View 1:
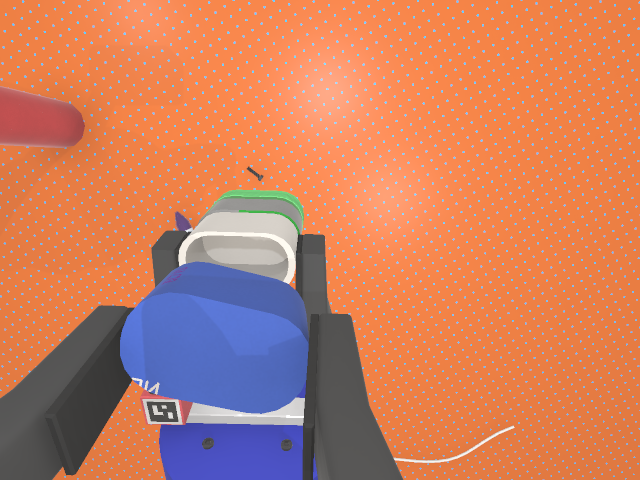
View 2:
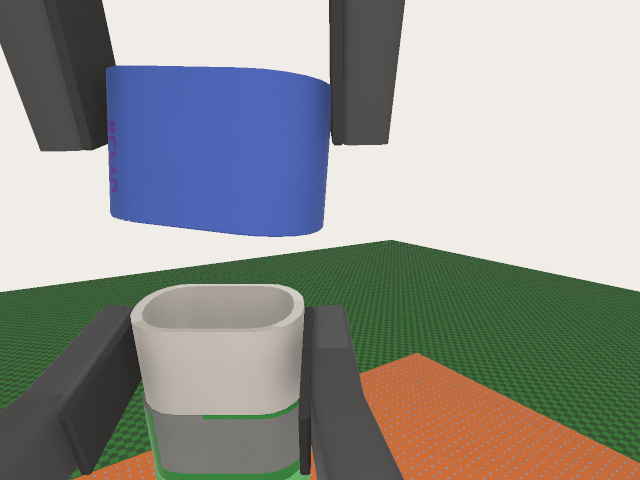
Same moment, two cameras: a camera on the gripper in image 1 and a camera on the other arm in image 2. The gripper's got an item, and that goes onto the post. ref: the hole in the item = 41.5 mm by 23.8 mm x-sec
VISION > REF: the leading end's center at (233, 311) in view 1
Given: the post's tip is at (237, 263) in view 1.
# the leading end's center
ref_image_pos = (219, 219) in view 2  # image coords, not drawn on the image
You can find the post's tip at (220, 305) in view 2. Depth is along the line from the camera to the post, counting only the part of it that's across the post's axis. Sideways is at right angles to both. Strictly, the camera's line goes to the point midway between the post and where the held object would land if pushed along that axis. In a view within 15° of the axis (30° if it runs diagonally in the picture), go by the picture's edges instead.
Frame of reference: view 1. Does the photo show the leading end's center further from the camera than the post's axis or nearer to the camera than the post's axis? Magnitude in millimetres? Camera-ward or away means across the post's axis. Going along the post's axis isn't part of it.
Further, 3.7 mm
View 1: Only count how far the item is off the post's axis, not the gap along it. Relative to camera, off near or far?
Far
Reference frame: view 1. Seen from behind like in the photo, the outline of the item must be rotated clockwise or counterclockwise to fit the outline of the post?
counterclockwise
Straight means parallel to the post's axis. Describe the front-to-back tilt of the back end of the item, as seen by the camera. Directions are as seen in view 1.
Leaning toward the camera
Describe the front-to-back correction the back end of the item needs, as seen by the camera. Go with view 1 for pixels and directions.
Leaning away from the camera
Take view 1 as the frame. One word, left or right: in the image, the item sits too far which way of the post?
right
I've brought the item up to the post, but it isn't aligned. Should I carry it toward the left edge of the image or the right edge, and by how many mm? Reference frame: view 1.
The left edge, 4.8 mm
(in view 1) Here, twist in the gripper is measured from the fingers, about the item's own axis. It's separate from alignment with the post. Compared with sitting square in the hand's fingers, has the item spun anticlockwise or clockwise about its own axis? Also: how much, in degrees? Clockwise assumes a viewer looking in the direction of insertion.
Clockwise, 14°
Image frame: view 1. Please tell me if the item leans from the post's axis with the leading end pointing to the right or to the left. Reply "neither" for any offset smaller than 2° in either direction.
neither
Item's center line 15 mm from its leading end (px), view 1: (225, 333)
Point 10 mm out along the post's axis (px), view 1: (231, 275)
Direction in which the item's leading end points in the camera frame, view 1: [-0.08, -0.20, 0.98]
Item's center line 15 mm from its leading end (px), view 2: (220, 146)
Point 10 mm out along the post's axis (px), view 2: (216, 267)
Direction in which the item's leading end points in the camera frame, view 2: [-0.07, 0.98, 0.20]
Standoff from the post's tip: 23.4 mm
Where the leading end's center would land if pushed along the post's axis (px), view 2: (228, 316)
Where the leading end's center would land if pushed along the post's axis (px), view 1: (246, 277)
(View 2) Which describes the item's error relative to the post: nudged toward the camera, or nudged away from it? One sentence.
It's nudged toward the camera.
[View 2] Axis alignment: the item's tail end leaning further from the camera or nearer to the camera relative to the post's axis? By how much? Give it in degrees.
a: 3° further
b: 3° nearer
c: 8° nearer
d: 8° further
d
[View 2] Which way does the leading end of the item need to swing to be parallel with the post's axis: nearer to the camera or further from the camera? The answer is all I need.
Further
